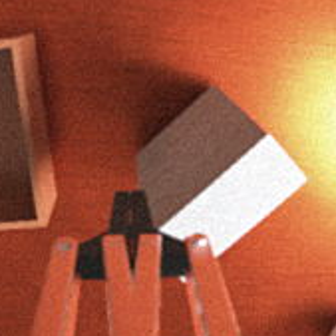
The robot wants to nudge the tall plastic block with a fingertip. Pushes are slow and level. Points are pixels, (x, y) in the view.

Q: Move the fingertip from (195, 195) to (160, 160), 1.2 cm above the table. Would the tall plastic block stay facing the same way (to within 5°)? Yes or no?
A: No
